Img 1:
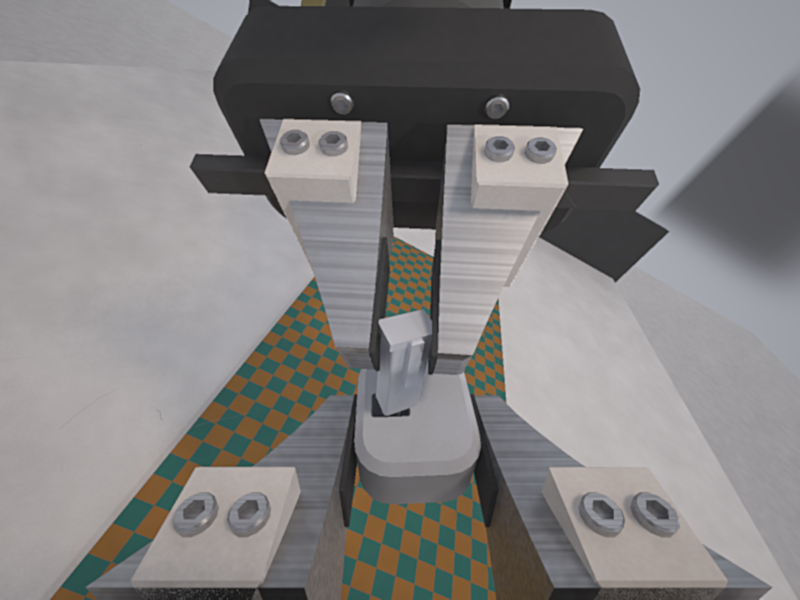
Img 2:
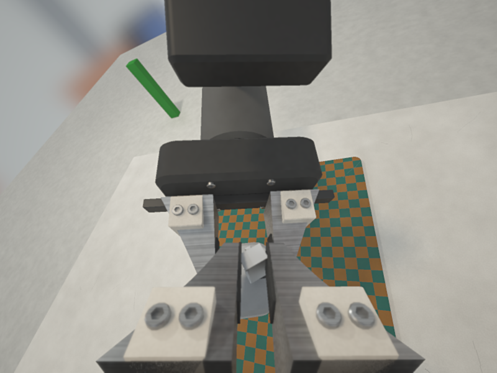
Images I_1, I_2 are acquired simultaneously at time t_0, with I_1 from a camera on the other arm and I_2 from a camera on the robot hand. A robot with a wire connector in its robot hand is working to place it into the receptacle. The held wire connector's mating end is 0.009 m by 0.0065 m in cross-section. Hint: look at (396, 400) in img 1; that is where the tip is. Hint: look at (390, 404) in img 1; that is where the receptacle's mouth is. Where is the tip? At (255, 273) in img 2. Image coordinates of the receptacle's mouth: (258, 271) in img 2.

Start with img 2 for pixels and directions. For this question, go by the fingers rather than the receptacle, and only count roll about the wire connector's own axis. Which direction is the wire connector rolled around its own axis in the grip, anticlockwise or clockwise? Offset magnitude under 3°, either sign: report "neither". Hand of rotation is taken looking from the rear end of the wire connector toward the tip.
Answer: anticlockwise
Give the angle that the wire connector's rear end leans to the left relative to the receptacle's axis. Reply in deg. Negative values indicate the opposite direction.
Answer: 5.1
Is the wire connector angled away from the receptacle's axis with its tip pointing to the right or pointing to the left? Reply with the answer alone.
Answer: right
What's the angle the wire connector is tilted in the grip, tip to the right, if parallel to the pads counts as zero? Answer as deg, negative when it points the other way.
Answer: 4.8
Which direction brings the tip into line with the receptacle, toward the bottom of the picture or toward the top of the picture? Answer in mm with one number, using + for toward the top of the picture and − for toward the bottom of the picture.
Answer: 1
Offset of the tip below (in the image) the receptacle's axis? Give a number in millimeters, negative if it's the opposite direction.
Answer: 1
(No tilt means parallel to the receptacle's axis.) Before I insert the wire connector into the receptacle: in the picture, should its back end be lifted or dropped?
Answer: Dropped
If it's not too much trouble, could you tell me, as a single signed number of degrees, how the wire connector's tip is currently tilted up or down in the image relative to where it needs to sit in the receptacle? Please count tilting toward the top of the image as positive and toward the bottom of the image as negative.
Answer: -2.1°
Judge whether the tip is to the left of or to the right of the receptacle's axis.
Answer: left
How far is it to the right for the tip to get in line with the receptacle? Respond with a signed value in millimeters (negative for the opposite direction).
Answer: 1
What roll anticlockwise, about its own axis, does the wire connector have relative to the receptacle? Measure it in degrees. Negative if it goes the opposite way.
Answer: 21.5
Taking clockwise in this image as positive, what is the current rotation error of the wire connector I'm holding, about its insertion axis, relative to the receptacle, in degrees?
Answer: -21.5°
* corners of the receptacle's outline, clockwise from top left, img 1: (371, 393), (408, 392), (410, 416), (371, 417)
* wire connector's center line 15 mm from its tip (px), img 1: (402, 361)
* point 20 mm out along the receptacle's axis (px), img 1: (389, 348)
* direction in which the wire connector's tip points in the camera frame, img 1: [-0.09, 0.76, 0.65]
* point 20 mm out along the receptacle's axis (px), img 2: (260, 260)
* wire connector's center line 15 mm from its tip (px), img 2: (254, 264)
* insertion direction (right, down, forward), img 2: [-0.02, 0.57, 0.82]
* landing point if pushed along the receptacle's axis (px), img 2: (255, 273)
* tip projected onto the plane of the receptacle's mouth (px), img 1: (396, 401)
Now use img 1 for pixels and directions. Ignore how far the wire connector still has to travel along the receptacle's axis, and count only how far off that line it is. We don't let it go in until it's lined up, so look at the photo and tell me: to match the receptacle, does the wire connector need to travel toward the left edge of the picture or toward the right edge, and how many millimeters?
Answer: Toward the left edge, 2 mm
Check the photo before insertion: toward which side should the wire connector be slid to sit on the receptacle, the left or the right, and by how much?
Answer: The left, 2 mm
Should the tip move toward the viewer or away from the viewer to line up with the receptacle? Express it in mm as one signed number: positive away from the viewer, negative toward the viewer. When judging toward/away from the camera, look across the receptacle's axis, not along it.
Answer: -1
